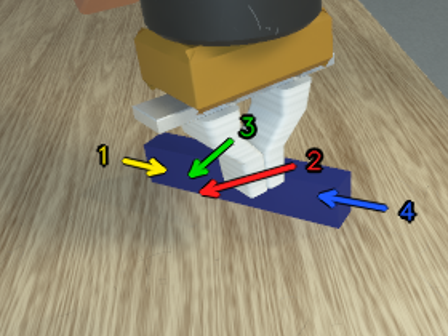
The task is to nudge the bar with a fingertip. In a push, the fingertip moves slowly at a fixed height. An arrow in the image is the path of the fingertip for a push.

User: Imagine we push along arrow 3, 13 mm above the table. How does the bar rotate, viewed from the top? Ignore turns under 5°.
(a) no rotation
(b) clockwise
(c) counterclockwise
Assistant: c
